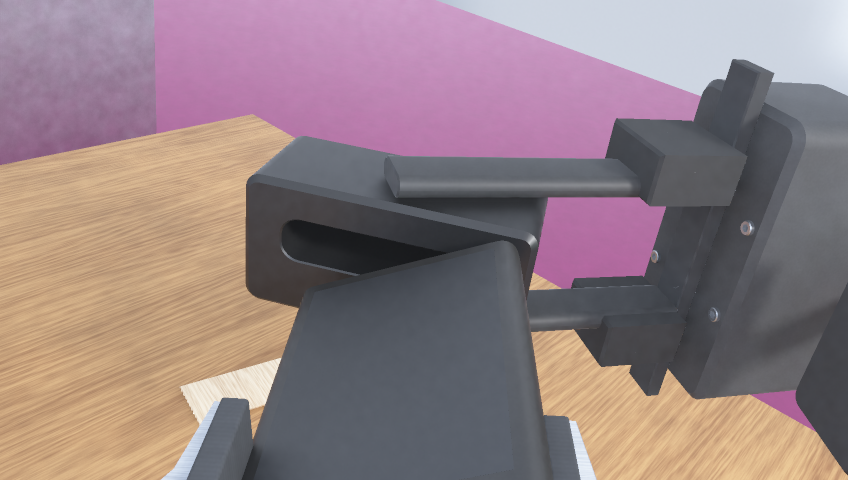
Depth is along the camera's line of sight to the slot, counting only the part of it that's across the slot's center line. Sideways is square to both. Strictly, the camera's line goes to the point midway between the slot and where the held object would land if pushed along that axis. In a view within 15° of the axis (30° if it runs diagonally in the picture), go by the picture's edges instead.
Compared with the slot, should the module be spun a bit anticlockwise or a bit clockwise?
clockwise
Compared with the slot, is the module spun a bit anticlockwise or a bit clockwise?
anticlockwise
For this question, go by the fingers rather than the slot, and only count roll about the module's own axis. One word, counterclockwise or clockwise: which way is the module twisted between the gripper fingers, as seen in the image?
counterclockwise
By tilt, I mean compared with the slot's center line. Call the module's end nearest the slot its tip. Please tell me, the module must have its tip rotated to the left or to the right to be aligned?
To the right.
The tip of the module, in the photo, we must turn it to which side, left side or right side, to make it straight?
right
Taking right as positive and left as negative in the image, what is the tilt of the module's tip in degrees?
-10°
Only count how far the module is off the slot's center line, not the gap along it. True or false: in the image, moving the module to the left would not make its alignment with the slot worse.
True
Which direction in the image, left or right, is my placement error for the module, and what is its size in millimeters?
Right, 8.4 mm
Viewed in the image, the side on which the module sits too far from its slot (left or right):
Right
